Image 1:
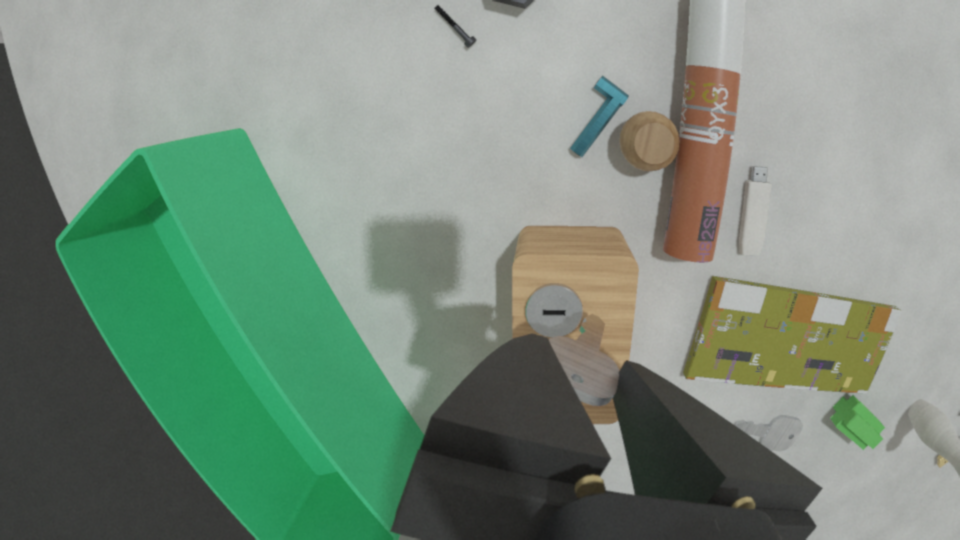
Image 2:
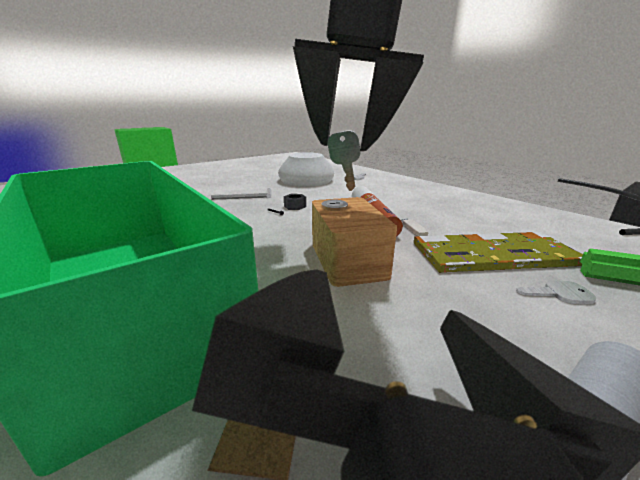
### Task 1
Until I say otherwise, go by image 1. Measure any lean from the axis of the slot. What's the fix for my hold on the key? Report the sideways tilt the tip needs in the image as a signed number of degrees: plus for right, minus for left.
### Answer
-11.7°

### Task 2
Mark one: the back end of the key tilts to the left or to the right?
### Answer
left

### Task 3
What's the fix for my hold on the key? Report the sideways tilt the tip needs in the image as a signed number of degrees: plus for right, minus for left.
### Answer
-11.7°

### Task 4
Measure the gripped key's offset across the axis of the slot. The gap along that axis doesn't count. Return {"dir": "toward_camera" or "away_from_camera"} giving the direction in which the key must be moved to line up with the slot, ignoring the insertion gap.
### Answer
{"dir": "away_from_camera"}

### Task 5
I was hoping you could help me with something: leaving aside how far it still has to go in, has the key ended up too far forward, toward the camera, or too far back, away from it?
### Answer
forward

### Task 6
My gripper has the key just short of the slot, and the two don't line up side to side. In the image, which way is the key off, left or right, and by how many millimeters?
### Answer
Right, 15.0 mm

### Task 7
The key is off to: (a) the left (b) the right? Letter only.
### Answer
b

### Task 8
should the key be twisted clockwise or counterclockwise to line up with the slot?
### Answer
counterclockwise

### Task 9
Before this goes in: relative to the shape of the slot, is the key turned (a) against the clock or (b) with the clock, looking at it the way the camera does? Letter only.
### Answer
b

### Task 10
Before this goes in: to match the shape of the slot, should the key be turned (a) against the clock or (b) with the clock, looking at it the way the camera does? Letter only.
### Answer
a
